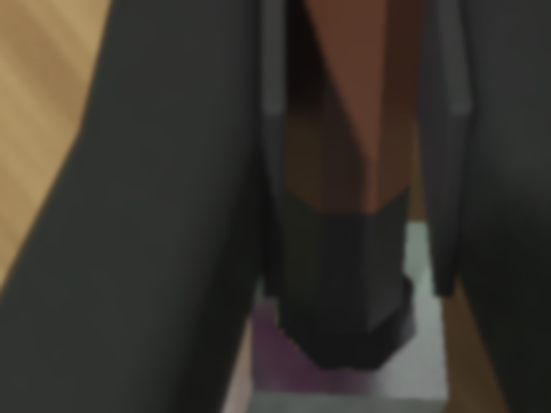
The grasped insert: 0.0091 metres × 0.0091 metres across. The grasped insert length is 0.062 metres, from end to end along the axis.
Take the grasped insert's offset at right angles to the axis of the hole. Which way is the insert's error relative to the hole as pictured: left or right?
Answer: Left

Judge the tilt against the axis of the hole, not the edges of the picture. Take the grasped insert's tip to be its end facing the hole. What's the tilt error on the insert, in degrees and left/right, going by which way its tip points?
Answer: 11° right

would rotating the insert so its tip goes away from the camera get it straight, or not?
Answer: yes

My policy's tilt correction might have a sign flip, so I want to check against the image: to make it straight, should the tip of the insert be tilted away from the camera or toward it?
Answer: The tip should be tilted away from the camera.

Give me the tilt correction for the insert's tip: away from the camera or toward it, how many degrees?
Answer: Away from the camera, 11°
